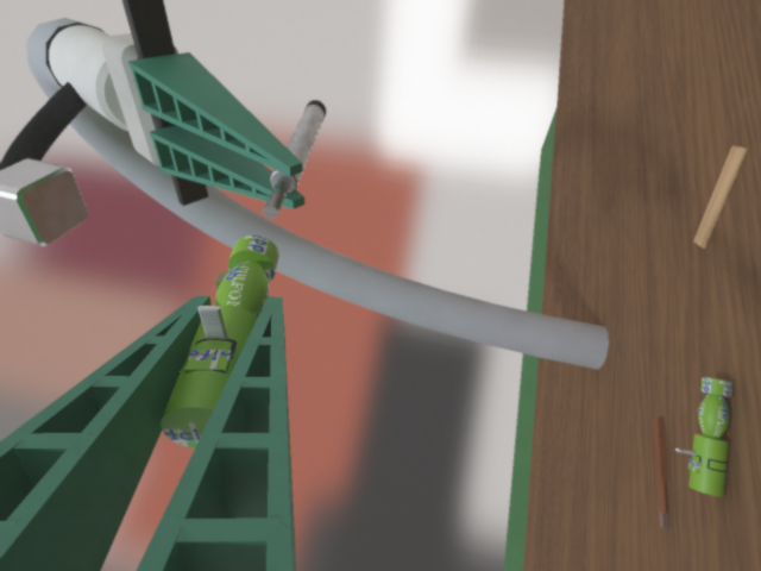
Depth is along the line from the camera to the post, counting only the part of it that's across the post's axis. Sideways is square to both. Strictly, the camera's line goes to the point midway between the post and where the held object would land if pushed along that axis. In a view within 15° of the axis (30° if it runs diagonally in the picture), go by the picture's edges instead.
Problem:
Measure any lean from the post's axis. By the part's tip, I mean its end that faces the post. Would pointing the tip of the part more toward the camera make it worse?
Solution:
No

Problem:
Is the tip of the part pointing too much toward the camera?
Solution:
No

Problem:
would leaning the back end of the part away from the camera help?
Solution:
yes

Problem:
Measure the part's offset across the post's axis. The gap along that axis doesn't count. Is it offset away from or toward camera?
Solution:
Toward

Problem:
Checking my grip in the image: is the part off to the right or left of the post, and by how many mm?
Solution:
Right, 1 mm

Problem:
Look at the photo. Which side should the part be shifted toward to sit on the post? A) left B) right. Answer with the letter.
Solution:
A

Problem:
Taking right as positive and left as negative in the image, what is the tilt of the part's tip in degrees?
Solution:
-3°

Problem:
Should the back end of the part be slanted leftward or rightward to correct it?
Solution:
It should be slanted leftward.

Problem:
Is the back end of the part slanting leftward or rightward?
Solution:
It slants rightward.
